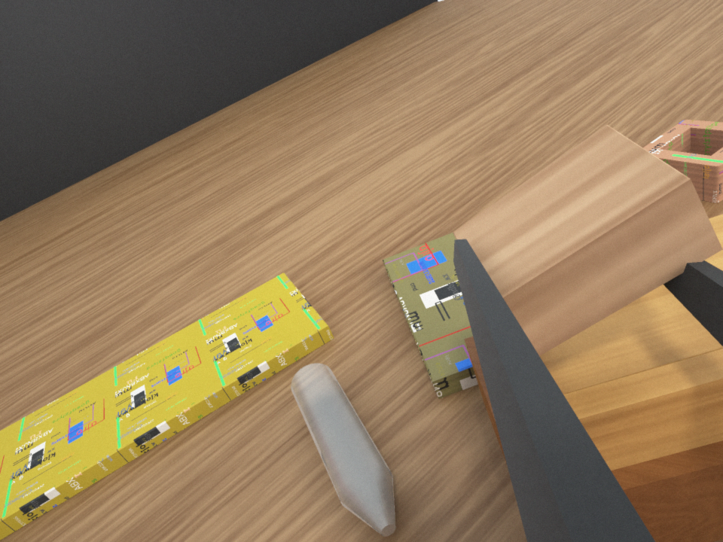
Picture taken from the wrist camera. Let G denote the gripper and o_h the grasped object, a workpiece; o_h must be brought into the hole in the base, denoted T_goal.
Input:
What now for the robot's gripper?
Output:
Tilt the workpiece's rear end 18 deg to the right and 10 deg further from the camera, pivoting on its bottom. Shift the workpiece 6.4 mm to the right and 6.2 mm further from the camera. Then push it straight in.

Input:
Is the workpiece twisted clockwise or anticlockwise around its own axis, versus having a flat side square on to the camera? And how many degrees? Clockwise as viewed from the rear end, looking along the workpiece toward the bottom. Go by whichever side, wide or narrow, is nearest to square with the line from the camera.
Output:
Anticlockwise, 4 deg
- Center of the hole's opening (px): (623, 311)
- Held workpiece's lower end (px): (589, 268)
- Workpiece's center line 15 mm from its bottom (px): (561, 225)
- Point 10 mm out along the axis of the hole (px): (620, 280)
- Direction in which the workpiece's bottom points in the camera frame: [0.63, 0.62, 0.47]
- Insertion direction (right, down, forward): [0.33, 0.80, 0.51]
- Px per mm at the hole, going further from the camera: 2.6
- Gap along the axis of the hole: 19.2 mm
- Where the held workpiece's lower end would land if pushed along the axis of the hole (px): (597, 329)
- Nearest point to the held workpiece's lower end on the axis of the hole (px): (617, 249)
